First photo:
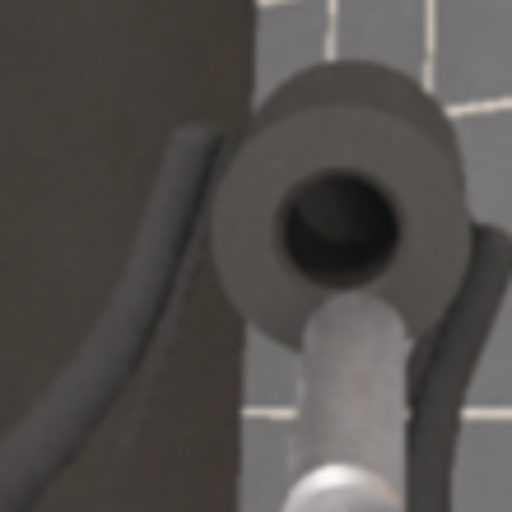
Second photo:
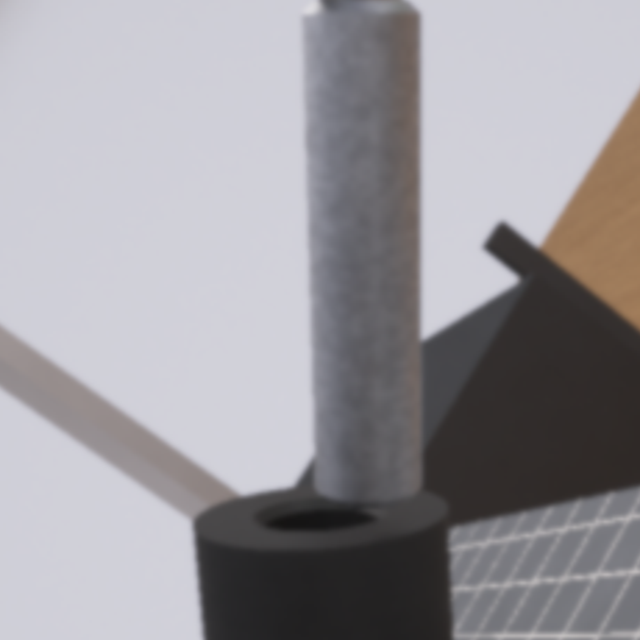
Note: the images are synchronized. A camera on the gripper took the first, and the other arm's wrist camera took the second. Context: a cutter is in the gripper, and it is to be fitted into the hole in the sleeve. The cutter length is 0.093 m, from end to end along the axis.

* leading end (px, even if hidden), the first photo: (355,337)
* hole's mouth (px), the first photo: (341,235)
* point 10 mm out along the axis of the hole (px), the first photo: (337,257)
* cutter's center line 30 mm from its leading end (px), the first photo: (347,465)
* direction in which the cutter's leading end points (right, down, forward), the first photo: [-0.01, -0.39, 0.92]
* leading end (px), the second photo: (368,494)
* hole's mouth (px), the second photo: (320,513)
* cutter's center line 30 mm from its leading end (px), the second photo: (363,155)
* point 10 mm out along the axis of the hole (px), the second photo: (313,412)
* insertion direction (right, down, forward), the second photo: [0.05, 0.97, 0.22]
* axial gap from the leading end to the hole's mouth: 3.5 mm
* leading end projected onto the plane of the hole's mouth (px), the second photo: (370,532)
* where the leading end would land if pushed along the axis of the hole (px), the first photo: (356,327)
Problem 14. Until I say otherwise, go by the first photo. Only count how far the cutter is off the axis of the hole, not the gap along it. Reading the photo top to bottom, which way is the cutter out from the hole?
Toward the bottom
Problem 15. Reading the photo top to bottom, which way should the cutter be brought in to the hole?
Toward the top
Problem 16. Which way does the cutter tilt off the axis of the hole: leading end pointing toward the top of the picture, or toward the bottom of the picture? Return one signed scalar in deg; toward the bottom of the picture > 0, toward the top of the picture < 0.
-6
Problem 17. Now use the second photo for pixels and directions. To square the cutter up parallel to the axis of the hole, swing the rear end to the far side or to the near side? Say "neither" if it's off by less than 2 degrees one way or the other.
far side
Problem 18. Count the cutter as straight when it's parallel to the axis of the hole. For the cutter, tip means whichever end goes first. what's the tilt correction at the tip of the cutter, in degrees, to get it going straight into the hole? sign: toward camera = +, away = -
+6°
